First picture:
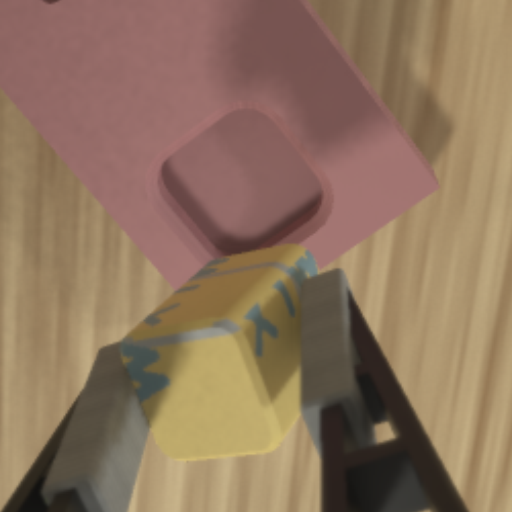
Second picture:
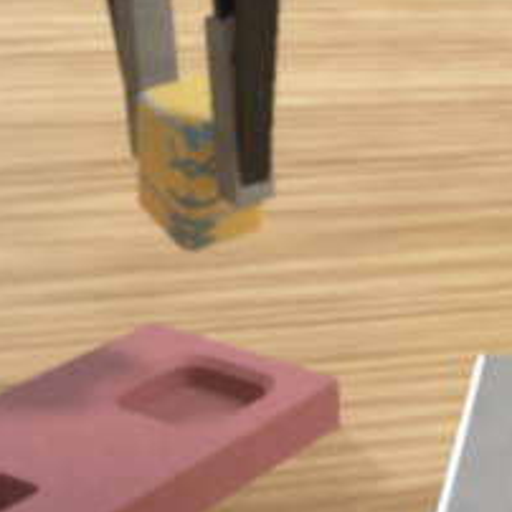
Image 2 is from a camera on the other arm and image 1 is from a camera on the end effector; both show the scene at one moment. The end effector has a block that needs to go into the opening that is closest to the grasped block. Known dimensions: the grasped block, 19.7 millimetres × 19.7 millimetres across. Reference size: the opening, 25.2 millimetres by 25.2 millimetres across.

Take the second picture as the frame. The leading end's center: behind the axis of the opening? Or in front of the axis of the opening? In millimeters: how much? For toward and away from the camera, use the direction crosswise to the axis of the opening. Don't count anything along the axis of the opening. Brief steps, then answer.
The second picture: leading end at [201, 214], opening at [191, 388]
The first picture: leading end at [275, 307], opening at [239, 192]
Let g be the gap along the axis, d the offset away from the second picture's camera, and s the offset to the right in the second picture
s ≈ 5.0 mm
In the second picture it looks 34.9 mm out along the axis: 0.9 g + 0.44 d = 34.9
In the first picture it looks 8.6 mm across the axis (right is positive): 1.0 d + 0.02 s = 8.6
Solving: g = 34.6 mm, d = 8.5 mm
Answer: 8.5 mm behind
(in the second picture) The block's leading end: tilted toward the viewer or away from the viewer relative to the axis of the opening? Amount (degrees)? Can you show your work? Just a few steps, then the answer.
If it were straight, the block would be seen about 70° from end-on
It's seen about 50° from end-on
Its rear end leans 70 - 50 = 20° toward the viewer, so its leading end points away from the viewer
Answer: 20° away
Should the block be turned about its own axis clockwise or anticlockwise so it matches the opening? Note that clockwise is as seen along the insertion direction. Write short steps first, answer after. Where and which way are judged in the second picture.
Across its leading end, its midline runs from [162, 227] to [238, 201]
Matched to the opening, that would run from [171, 234] to [230, 195]
So it's rolled about 17° clockwise
Answer: Anticlockwise
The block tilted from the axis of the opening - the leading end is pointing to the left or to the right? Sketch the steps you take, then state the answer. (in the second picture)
Leading end at [201, 214]
20 mm back along its center line: [204, 133]
If it were straight, that would be at [192, 115]
The difference has a component of 10.2 px to the right
At about 5.35 px/mm, that's 10.2 / 5.35 = 1.9 mm
Its rear end leans asin(1.9 / 20) = 5° that way, so its leading end points to the left
Answer: Left
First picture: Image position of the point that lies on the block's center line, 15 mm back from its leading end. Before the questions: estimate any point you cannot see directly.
[232, 354]
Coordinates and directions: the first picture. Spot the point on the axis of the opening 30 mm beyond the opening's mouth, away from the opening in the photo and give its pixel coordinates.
[227, 256]
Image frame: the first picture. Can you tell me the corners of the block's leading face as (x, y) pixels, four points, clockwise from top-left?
[206, 264], [306, 244], [345, 352], [245, 367]
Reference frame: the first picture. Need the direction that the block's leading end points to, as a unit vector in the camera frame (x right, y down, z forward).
[0.37, -0.32, 0.87]
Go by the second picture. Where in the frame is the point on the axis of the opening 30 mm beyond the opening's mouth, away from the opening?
[178, 252]
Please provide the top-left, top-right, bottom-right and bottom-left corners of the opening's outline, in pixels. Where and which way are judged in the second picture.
[101, 395], [185, 353], [278, 382], [198, 427]
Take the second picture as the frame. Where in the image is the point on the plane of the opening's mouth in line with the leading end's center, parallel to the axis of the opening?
[214, 369]
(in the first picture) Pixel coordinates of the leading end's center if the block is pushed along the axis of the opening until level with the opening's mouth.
[280, 225]
